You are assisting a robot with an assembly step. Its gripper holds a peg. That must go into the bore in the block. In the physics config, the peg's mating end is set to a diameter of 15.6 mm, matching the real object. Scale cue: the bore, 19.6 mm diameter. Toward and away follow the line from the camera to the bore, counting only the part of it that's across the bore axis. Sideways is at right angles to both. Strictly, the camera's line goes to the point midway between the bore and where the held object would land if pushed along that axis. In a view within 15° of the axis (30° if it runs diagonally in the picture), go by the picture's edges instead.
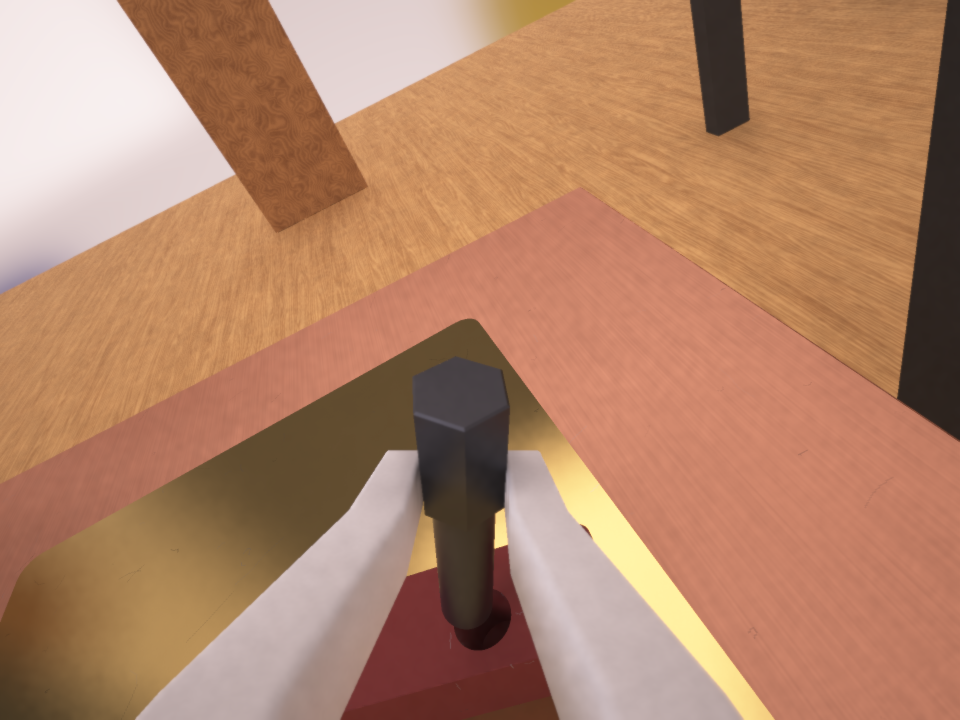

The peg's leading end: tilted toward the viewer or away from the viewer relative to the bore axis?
Away
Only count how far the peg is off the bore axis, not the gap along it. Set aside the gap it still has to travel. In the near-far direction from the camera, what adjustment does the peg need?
Move it farther from the camera.
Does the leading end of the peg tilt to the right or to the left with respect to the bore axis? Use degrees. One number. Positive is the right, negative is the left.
-16
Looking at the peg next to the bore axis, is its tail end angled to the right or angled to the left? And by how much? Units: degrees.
Right, 16°
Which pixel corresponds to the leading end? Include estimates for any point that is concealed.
(466, 603)
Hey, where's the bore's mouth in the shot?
(482, 618)
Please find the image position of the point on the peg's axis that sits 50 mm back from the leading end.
(463, 507)
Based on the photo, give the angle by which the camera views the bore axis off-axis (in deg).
32°
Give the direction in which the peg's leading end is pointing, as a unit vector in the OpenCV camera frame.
[0.00, 0.75, 0.66]
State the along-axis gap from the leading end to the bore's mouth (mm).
13 mm
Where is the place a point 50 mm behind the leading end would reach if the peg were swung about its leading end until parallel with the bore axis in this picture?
(391, 512)
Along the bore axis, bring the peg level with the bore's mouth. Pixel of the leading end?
(482, 621)
